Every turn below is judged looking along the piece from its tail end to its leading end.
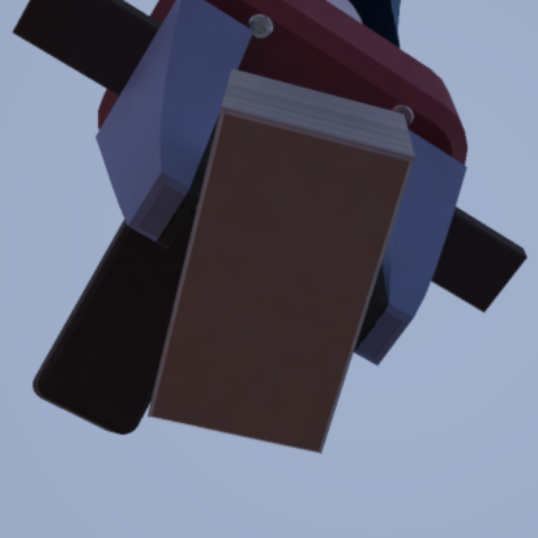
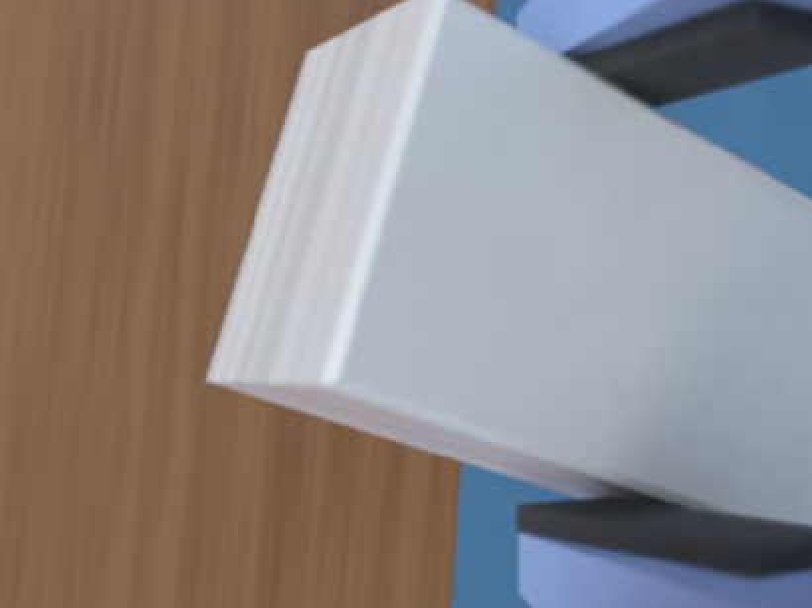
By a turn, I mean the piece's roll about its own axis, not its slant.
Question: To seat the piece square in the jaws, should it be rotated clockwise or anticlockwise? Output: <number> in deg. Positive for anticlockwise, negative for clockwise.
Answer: 18
